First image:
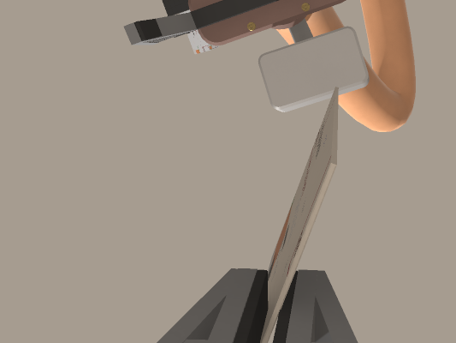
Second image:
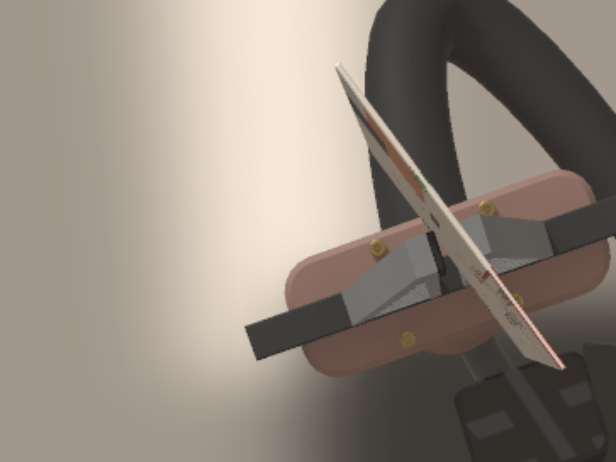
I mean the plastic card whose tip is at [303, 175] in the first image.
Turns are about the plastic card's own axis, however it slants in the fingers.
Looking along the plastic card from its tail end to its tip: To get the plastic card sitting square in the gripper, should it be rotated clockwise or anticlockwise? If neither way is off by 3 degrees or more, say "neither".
anticlockwise
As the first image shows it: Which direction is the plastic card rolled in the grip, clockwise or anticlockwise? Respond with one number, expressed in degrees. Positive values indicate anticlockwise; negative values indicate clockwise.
-20
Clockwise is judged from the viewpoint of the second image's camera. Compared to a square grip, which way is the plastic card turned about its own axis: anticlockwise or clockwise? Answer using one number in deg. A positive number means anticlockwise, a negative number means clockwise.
20
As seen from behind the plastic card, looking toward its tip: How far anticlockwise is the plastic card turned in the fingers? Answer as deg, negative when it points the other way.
-20
